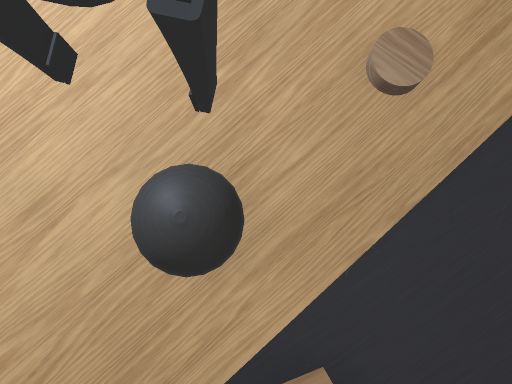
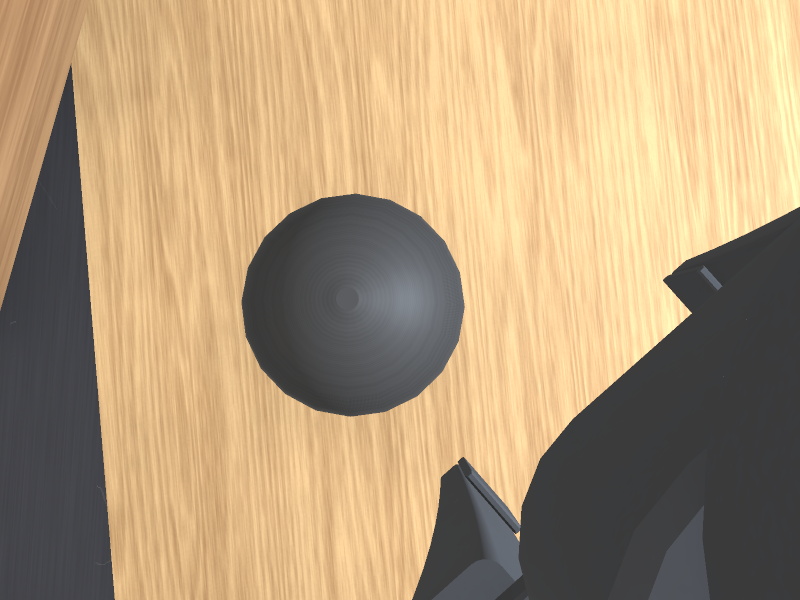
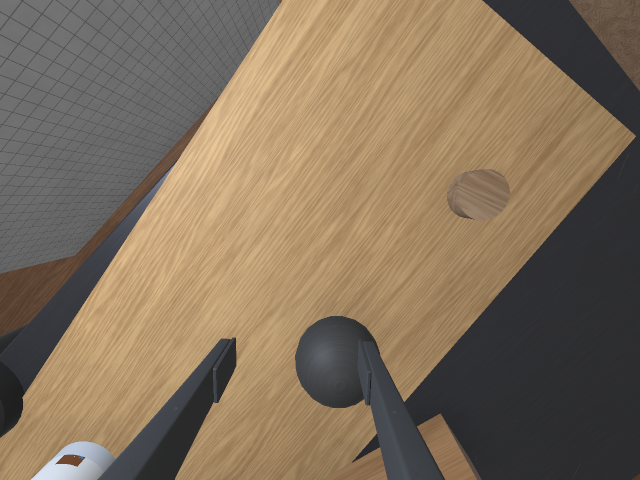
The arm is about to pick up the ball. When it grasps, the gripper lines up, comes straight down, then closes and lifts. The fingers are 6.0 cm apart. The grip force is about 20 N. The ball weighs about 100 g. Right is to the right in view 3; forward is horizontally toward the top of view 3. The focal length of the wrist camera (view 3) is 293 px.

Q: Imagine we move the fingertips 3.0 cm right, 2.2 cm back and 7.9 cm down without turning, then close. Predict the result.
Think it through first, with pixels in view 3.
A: Open fingertips: [305, 324] and [383, 326]
Their height above the table: 4.4 cm
Way in: clear.
The fingers overlap it by 1.3 cm from their tips.
They meet a corner or a slope.
That's too steep for friction to hold.
Answer: It slips out as the fingers close.
